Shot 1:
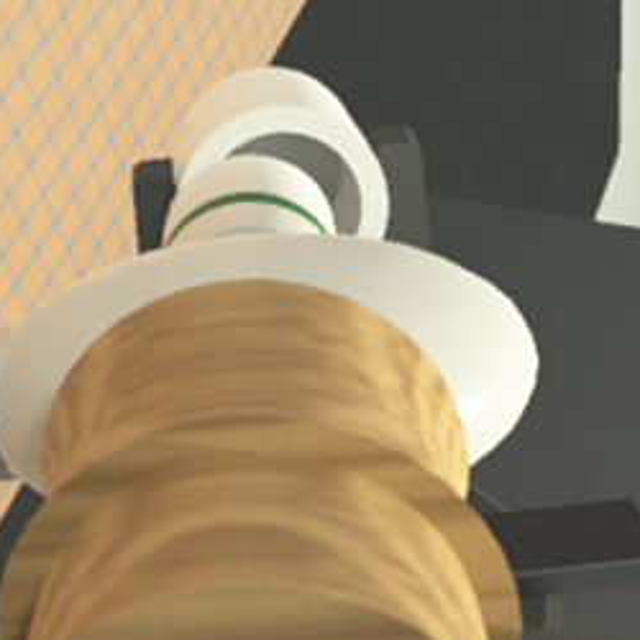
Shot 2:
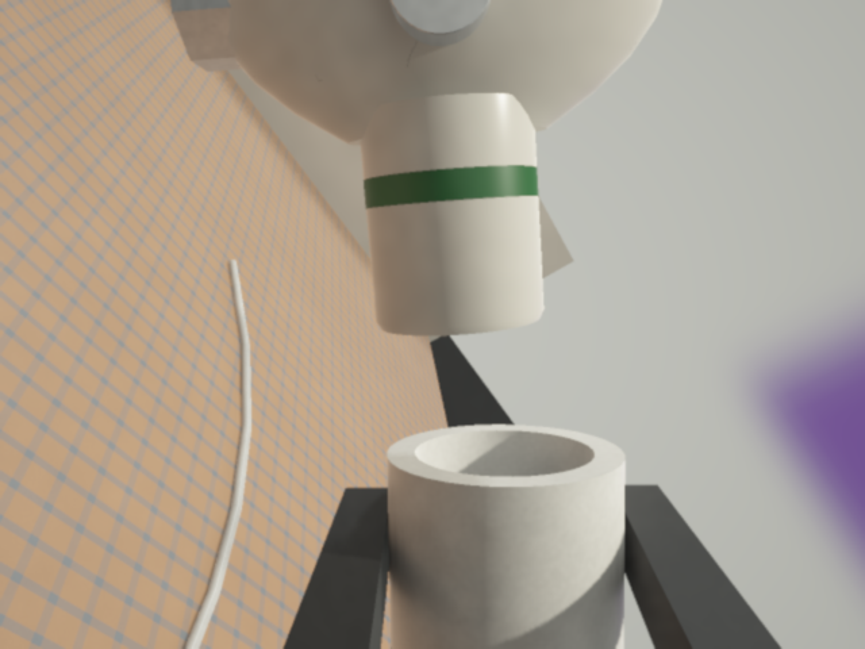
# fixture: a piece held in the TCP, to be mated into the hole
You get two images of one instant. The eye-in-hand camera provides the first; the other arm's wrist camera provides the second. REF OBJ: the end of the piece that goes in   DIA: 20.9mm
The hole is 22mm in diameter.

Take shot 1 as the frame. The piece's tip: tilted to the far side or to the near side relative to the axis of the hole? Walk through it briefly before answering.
If it were straight, the piece would be seen about 16° from end-on
It's seen about 21° from end-on
Its back end leans 21 - 16 = 5° to the far side, so its tip points to the near side
=> Near side
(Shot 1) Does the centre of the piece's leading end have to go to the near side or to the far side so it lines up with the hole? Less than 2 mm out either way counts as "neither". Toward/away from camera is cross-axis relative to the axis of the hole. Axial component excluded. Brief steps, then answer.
Shot 1: tip at (248, 232), hole at (282, 210)
Shot 2: tip at (459, 321), hole at (503, 450)
Let g be the gap along the axis, d the offset away from shot 1's camera, and s the offset to the right in shot 1
s ≈ -4.9 mm
In shot 1 it looks 1.4 mm out along the axis: 0.27 g + 0.96 d + 0.05 s = 1.4
In shot 2 it looks 15.8 mm out along the axis: 0.97 g - 0.25 d + 0.05 s = 15.8
Solving: g = 15.8 mm, d = -2.7 mm
=> Far side
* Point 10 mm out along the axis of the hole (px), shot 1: (288, 230)
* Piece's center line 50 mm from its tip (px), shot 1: (251, 432)
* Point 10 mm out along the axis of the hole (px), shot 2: (503, 370)
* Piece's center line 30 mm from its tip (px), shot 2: (442, 72)
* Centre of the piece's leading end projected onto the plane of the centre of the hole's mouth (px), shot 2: (461, 446)
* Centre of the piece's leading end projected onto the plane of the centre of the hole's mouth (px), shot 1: (242, 200)
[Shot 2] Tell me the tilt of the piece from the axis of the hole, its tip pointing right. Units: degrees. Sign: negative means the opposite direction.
3
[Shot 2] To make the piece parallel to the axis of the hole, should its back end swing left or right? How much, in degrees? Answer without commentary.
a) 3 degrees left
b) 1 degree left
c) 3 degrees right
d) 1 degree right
c
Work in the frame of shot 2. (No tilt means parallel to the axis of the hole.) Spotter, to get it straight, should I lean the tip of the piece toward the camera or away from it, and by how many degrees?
Toward the camera, 5°
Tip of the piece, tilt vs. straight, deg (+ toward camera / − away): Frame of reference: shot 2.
-5°
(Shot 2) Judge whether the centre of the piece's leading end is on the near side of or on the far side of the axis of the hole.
Far side
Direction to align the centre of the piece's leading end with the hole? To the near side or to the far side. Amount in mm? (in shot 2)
Near side, 1.8 mm
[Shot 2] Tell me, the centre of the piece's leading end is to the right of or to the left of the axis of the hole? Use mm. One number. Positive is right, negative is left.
-5.3
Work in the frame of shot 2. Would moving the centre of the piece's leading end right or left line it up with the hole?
Right
